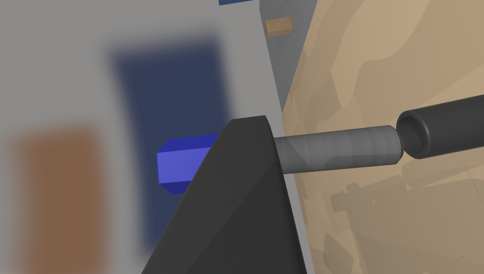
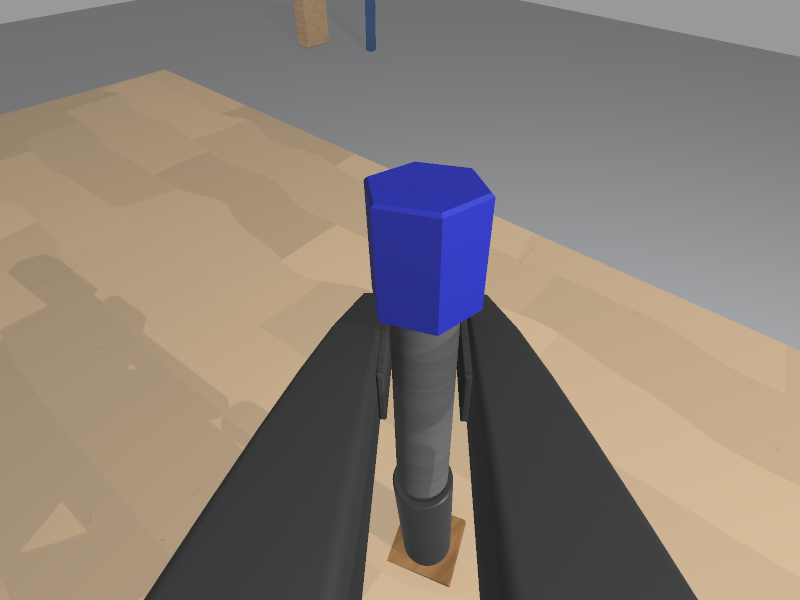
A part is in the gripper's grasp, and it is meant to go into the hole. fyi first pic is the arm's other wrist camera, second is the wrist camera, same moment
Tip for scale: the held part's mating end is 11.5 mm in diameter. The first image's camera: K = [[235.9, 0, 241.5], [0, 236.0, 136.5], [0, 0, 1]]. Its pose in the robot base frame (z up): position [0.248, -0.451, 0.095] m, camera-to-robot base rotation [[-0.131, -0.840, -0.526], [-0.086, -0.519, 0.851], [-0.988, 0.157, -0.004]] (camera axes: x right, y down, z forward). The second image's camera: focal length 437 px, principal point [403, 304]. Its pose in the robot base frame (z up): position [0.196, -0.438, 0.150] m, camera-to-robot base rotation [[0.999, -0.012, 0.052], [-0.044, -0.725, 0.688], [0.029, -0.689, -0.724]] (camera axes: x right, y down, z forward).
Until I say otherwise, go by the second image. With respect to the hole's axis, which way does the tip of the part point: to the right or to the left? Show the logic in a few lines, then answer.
Tip at [422, 477]
50 mm back along its center line: [424, 304]
If it were straight, that would be at [412, 330]
The difference has a component of 14.2 px to the right
At about 6.56 px/mm, that's 14.2 / 6.56 = 2.2 mm
Its back end leans asin(2.2 / 50) = 3° that way, so its tip points to the left
Answer: left

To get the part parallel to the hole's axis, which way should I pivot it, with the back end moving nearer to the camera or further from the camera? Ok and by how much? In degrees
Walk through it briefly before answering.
Tip at [422, 477]
50 mm back along its center line: [424, 304]
If it were straight, that would be at [412, 330]
The difference has a component of 27.2 px further from the camera
At about 4.74 px/mm, that's 27.2 / 4.74 = 5.7 mm
Its back end leans asin(5.7 / 50) = 7° that way, so its tip points nearer to the camera
Answer: 7° nearer

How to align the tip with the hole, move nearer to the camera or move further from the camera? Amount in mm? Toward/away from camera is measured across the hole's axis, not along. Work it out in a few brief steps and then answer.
The second image: tip at [422, 477], hole at [422, 477]
The first image: tip at [395, 144], hole at [410, 135]
Let g be the gap along the axis, d the offset away from the second image's camera, and s the offset to the right in the second image
s ≈ -0.1 mm
In the second image it looks 0.0 mm out along the axis: 0.4 g + 0.91 d = 0.0
In the first image it looks 4.0 mm out along the axis: 0.86 g + 0.39 d - 0.33 s = 4.0
Solving: g = 5.8 mm, d = -2.5 mm
Answer: 2.5 mm further

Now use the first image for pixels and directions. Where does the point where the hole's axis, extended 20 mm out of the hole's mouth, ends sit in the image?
[342, 149]

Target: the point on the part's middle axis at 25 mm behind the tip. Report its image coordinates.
[307, 153]

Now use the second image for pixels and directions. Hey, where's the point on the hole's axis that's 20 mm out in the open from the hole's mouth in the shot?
[420, 436]

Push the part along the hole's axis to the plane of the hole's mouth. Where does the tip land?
[423, 488]

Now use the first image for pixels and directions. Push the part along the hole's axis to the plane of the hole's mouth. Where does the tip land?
[416, 140]

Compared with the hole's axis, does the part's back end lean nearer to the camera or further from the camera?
further

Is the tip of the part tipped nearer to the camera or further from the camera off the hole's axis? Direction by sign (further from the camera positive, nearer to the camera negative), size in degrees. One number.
-3
